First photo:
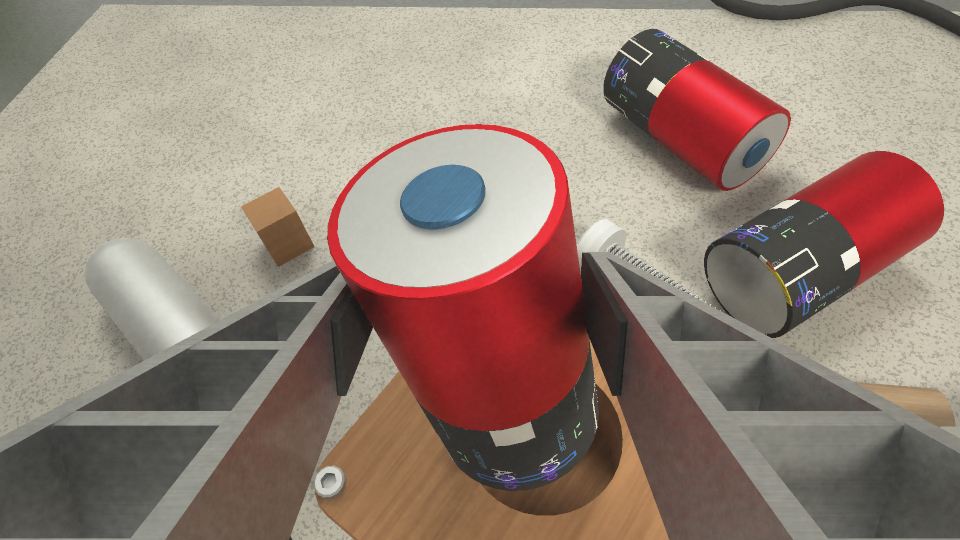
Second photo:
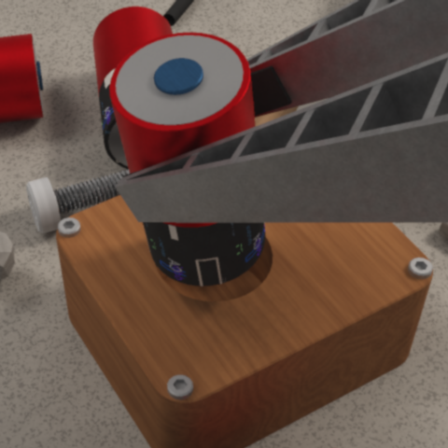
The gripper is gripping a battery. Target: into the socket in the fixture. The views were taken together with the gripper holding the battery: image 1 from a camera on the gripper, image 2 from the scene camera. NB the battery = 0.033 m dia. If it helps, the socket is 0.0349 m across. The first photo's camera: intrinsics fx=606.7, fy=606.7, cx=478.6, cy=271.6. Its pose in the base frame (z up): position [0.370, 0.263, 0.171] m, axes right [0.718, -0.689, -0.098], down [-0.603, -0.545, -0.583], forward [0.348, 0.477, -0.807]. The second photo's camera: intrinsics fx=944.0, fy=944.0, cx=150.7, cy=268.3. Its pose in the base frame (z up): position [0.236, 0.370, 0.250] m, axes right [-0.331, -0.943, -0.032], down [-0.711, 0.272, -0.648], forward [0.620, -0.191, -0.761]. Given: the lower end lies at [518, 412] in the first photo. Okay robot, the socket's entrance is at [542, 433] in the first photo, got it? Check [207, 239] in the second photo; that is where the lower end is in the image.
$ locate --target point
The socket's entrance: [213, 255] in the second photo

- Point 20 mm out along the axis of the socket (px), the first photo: [541, 396]
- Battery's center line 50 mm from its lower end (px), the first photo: [462, 253]
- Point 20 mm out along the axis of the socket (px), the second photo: [214, 208]
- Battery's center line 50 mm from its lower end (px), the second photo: [184, 112]
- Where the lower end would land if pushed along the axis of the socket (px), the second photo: [206, 266]
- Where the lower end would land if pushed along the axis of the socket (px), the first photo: [520, 433]
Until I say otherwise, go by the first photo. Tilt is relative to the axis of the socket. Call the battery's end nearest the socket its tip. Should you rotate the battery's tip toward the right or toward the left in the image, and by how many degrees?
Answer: Toward the left, 6°
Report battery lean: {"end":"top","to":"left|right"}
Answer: {"end":"top","to":"left"}
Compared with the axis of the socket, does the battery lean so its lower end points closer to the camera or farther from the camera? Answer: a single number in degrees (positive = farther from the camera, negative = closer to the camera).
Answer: -5
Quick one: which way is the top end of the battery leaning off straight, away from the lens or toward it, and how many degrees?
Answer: Away from the lens, 5°
